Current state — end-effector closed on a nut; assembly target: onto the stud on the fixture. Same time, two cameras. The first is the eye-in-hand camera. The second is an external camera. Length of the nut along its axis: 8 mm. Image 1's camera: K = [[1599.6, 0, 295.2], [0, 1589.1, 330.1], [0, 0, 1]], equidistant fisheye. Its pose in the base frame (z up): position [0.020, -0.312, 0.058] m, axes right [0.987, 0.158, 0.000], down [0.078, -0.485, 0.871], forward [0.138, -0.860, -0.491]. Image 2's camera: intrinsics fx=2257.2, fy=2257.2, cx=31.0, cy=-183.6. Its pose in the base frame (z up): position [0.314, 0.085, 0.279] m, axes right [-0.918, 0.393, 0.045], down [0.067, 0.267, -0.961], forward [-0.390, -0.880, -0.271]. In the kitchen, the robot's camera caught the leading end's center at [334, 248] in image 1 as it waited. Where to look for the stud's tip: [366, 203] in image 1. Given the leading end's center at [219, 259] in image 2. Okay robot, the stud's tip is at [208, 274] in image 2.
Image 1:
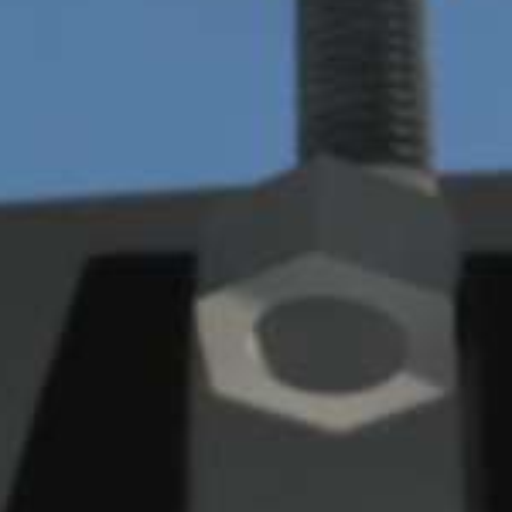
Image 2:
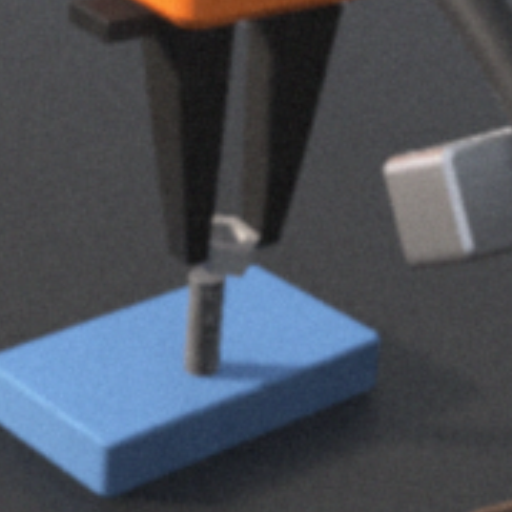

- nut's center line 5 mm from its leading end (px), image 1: [330, 305]
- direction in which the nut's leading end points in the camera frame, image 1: [0.06, -0.78, 0.62]
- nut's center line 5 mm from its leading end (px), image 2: [223, 243]
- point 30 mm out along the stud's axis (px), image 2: [215, 173]
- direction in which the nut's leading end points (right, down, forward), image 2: [-0.18, 0.91, 0.36]
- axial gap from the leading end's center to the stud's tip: 5 mm
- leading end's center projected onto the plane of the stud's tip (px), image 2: [218, 275]
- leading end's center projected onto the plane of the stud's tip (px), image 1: [333, 190]
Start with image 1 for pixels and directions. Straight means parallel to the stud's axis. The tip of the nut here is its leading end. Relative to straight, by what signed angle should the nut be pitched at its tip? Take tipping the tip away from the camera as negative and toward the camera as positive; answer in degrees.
+9°
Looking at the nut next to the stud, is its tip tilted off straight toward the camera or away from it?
Its tip is tilted off away from the camera.
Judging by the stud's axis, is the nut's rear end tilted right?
no
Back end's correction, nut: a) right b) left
a
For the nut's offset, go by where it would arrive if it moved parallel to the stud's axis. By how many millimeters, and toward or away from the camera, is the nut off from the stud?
2 mm toward the camera.
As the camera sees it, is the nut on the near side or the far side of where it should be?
the near side
